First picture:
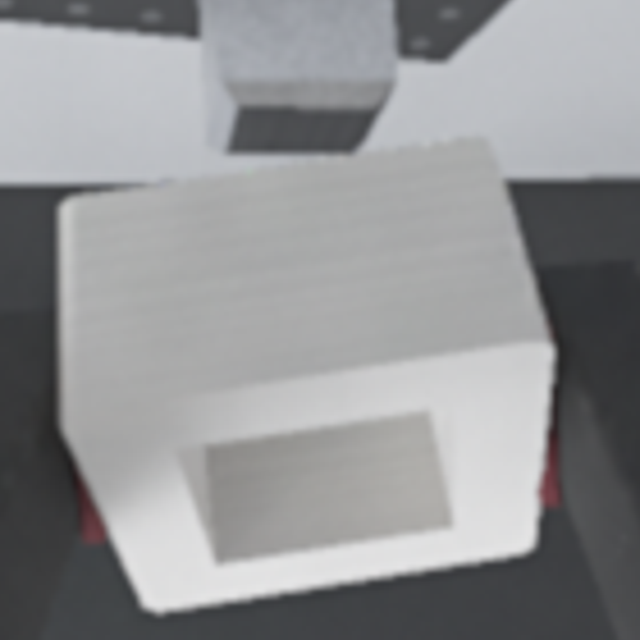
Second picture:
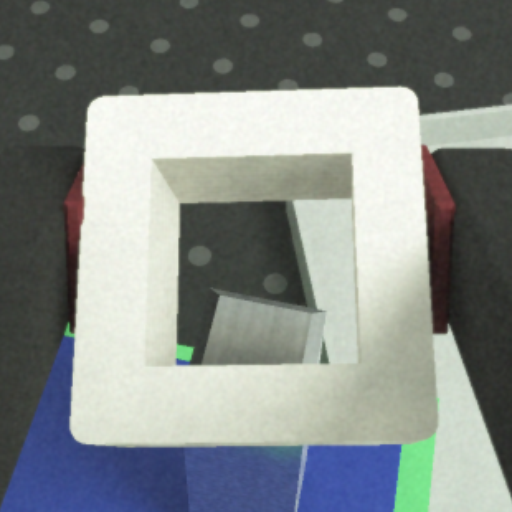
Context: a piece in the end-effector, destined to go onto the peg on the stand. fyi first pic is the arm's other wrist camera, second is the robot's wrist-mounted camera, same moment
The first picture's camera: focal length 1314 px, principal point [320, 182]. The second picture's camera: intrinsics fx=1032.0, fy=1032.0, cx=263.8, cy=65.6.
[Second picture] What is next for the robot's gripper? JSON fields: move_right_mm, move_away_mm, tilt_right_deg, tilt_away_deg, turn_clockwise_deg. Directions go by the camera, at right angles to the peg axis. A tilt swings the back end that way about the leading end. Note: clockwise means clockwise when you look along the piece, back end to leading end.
{"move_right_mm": -0.9, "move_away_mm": 0.2, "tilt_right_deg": 5, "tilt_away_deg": 21, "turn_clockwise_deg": 12}
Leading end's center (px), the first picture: [296, 290]
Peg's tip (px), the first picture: [297, 132]
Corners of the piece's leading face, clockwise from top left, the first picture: [56, 197], [492, 130], [485, 364], [138, 418]
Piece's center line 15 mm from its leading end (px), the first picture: [316, 428]
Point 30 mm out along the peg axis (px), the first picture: [314, 437]
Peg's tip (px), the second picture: [255, 346]
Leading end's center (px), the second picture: [265, 288]
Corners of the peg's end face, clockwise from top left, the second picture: [219, 295], [312, 313], [294, 402], [196, 382]
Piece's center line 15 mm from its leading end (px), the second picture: [256, 266]
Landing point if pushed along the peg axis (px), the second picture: [262, 348]
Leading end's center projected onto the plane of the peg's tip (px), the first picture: [288, 131]
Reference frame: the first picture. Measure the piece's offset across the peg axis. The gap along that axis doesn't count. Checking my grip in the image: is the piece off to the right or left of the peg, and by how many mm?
Left, 1 mm
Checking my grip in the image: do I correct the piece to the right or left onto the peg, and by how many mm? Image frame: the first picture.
Right, 1 mm
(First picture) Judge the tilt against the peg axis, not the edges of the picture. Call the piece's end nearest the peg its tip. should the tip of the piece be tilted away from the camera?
no
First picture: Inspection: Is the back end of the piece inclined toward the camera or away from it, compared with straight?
The back end is inclined 21° toward the camera.
